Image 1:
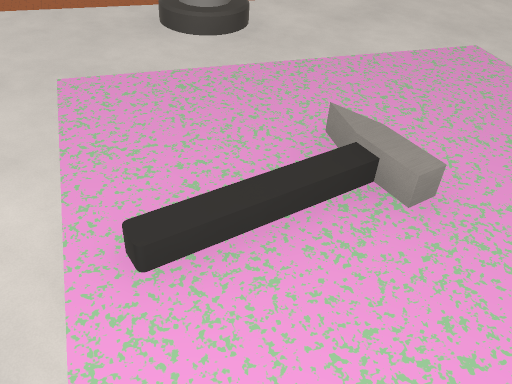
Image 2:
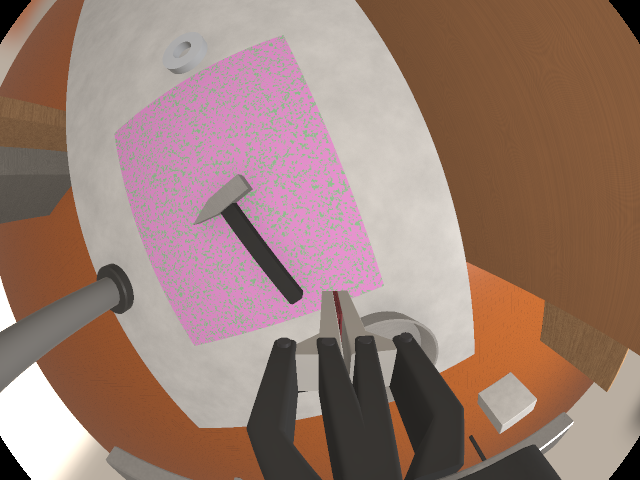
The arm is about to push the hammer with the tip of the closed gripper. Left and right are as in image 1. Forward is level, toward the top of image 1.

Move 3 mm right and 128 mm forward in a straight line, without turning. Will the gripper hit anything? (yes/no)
no
